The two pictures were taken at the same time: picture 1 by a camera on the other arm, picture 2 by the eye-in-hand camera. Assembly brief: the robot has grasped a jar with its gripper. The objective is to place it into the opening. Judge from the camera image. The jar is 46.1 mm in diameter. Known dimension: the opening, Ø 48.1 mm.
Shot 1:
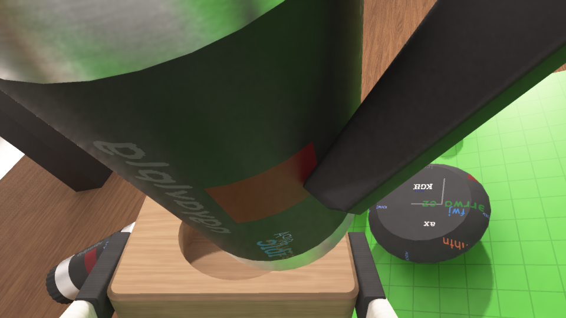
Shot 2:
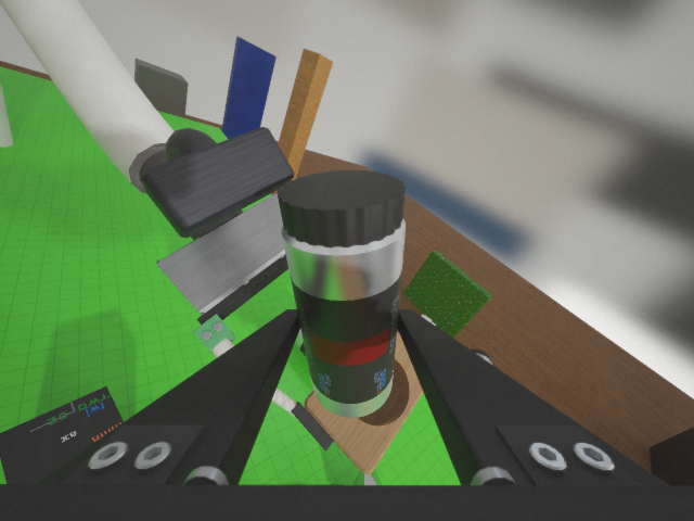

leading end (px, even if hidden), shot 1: [280, 193]
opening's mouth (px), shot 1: [240, 227]
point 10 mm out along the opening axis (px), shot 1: [239, 209]
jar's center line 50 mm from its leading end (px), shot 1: [230, 91]
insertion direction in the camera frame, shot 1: [-0.02, 0.80, 0.60]
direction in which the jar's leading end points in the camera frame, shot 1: [0.17, 0.46, 0.87]
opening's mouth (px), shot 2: [376, 385]
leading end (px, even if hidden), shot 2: [352, 378]
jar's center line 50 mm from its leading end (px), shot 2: [348, 316]
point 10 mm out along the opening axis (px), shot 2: [379, 383]
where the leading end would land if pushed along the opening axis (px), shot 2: [344, 385]
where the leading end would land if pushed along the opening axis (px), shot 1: [278, 262]

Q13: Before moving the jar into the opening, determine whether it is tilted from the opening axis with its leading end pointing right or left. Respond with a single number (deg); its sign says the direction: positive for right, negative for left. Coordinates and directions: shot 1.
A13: 13

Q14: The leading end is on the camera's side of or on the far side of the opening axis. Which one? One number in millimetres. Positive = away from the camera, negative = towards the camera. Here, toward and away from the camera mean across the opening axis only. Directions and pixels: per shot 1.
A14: -18

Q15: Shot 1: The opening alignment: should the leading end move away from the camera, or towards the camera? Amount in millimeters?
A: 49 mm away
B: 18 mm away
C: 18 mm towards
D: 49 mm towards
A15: B

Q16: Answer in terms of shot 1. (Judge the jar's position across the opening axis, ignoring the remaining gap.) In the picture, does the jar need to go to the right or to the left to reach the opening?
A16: It needs to go to the left.

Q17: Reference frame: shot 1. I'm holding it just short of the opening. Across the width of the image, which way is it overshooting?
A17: To the right.

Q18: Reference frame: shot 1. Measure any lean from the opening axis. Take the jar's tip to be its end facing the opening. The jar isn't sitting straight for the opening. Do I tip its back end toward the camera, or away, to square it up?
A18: Away

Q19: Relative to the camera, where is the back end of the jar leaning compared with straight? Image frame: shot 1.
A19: Toward the camera

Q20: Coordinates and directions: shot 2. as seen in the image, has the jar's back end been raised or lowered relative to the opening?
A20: it's been raised.
